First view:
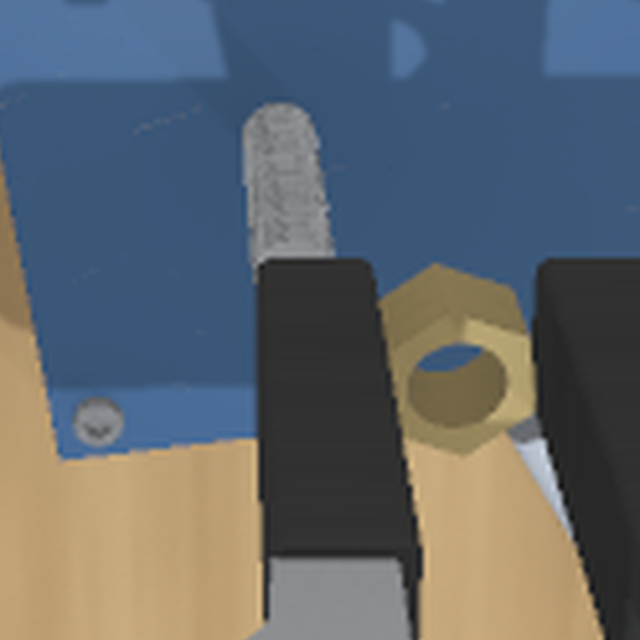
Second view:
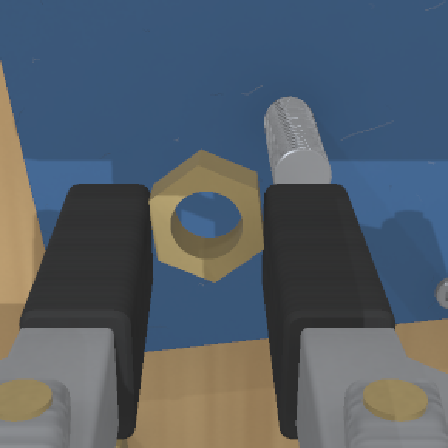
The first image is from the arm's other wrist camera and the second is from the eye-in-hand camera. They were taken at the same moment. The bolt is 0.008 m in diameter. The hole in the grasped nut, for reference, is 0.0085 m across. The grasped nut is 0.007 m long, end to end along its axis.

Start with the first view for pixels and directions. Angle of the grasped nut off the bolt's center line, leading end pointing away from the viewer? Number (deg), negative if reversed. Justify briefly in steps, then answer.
If it were straight, the grasped nut would be seen about 37° from end-on
It's seen about 40° from end-on
Its tail end leans 40 - 37 = 3° away from the viewer, so its leading end points toward the viewer
Answer: -3

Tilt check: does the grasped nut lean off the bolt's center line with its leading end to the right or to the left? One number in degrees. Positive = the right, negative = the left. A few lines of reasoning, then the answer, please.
Leading end at (441, 332)
10 mm back along its center line: (465, 413)
If it were straight, that would be at (461, 410)
The difference has a component of 3.6 px to the right
At about 12.37 px/mm, that's 3.6 / 12.37 = 0.3 mm
Its tail end leans asin(0.3 / 10) = 2° that way, so its leading end points to the left
Answer: -2

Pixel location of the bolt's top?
(294, 278)

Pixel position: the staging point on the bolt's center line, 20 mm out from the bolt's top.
(311, 427)

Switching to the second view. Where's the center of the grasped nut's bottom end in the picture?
(209, 206)

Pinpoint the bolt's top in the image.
(302, 176)

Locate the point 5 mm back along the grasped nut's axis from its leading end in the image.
(207, 220)

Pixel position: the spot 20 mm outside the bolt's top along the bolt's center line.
(316, 237)

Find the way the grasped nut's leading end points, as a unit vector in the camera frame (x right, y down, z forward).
[0.05, -0.41, 0.91]

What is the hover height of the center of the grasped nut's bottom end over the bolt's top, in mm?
8.9

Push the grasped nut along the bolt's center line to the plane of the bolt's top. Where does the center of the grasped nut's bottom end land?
(210, 181)

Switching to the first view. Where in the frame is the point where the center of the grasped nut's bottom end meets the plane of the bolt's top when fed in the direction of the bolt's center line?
(426, 271)
